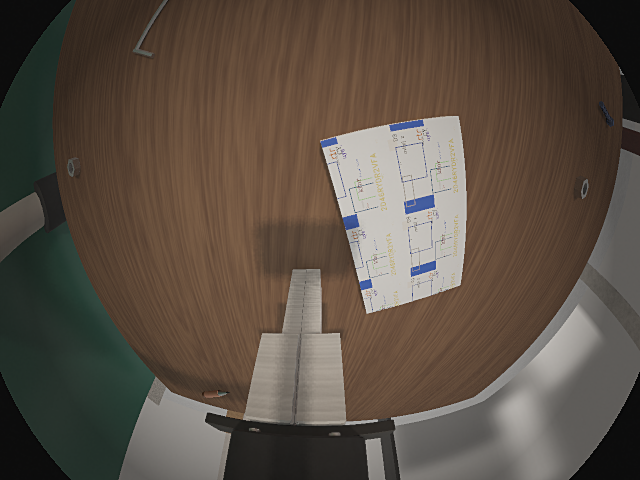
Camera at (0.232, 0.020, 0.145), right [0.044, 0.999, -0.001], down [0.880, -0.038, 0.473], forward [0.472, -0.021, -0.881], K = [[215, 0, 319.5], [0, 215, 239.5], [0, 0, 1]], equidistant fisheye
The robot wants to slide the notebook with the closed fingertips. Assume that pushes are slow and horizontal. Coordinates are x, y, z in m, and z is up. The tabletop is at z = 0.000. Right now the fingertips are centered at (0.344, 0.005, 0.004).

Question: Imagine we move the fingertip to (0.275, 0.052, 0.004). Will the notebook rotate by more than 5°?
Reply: Yes.

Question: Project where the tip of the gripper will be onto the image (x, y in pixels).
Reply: (368, 197)
